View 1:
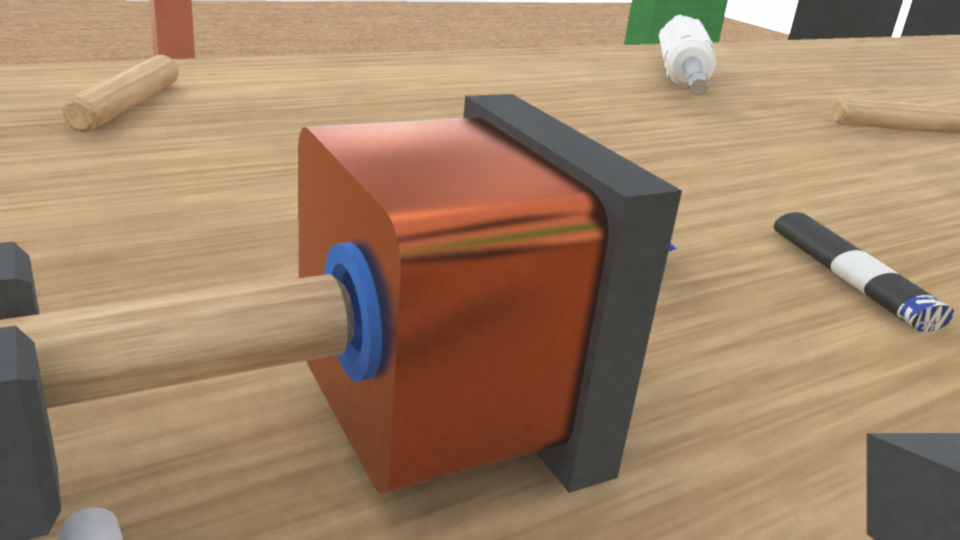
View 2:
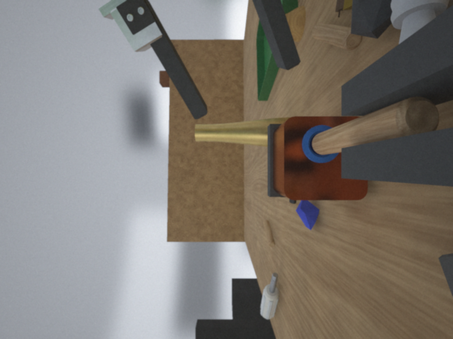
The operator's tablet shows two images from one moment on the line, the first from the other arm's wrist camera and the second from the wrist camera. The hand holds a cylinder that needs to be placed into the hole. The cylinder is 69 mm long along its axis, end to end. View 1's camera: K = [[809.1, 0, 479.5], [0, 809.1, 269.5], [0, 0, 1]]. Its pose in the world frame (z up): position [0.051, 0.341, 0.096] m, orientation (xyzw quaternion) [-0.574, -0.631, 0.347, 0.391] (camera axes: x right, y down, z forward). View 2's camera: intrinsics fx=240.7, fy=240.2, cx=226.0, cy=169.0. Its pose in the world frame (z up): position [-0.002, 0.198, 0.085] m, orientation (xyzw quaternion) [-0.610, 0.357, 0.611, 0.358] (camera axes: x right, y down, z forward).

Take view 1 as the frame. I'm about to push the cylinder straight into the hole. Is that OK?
Yes. It's lined up and straight, so slide it straight in.
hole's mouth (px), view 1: (345, 312)
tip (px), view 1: (344, 312)
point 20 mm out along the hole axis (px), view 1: (209, 335)
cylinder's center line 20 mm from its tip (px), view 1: (208, 334)
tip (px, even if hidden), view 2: (322, 143)
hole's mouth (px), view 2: (322, 143)
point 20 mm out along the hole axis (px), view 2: (338, 139)
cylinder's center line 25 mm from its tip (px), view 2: (343, 138)
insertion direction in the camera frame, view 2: [0.00, 0.00, 1.00]
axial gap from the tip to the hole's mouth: 0 mm
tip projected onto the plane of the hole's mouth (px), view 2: (321, 143)
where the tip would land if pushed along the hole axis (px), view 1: (345, 312)
